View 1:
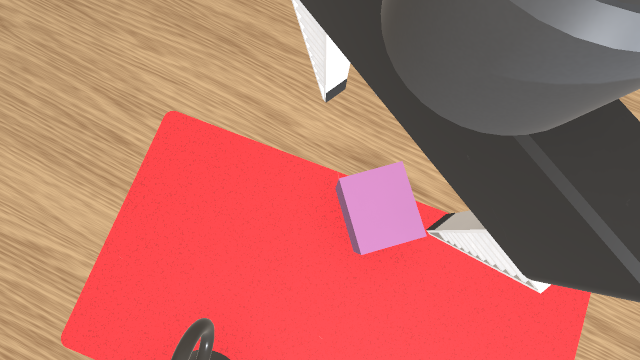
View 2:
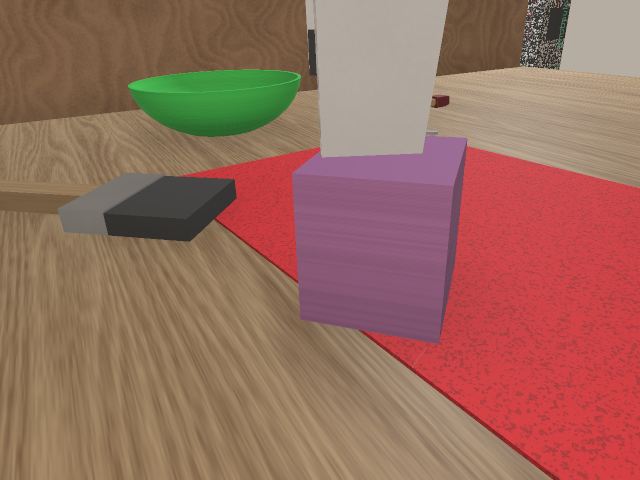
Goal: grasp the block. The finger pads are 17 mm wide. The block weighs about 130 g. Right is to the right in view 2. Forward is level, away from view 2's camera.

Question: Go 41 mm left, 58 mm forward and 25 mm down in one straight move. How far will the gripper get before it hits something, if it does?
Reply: All the way
